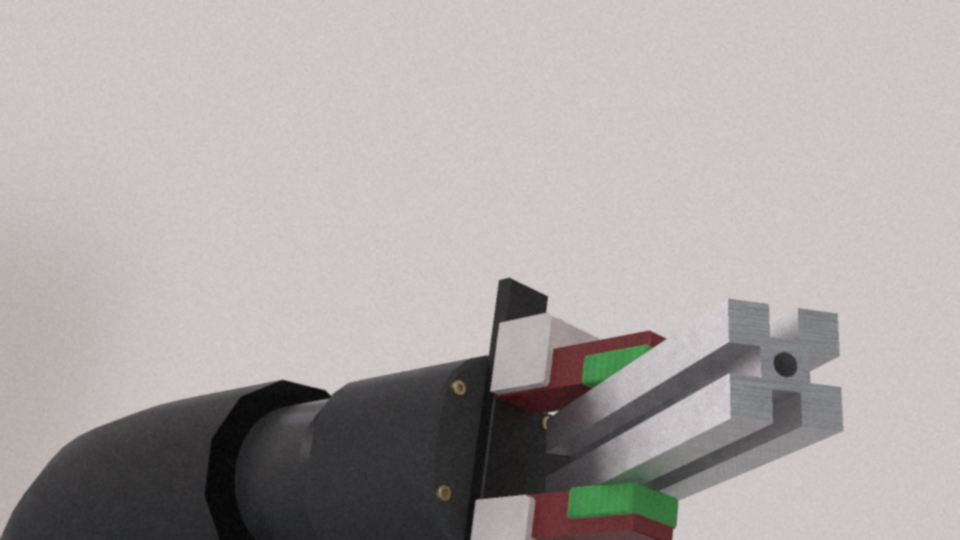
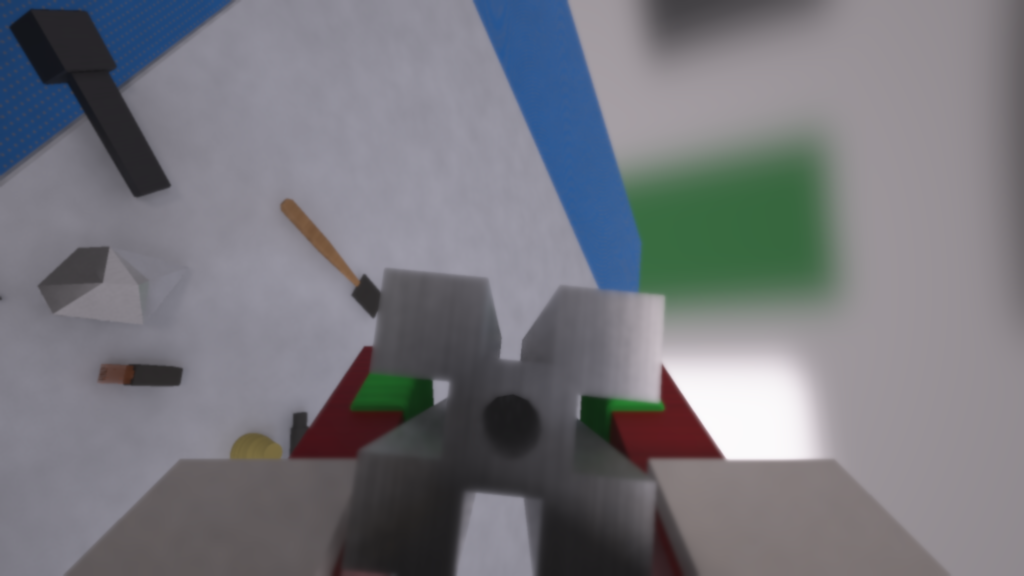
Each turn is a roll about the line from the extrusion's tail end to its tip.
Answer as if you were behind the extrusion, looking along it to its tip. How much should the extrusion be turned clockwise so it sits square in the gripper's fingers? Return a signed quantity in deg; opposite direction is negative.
-5.7
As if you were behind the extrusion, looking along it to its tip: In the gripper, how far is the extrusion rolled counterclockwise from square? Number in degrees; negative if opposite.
-5.7
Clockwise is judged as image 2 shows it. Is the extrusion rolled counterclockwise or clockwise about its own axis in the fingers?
Clockwise
